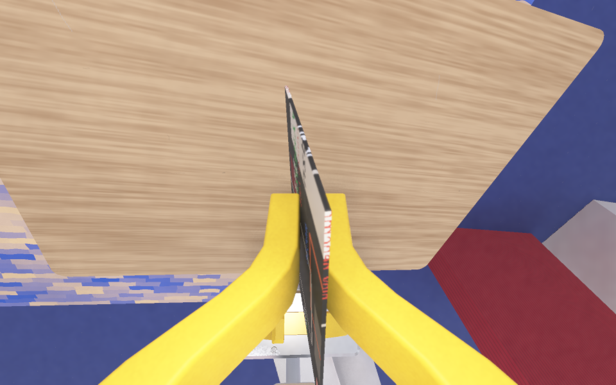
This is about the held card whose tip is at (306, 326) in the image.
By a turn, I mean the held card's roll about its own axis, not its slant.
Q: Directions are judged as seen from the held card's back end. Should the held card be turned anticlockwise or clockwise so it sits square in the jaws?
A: clockwise
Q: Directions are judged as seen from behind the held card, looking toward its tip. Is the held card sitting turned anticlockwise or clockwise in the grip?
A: anticlockwise
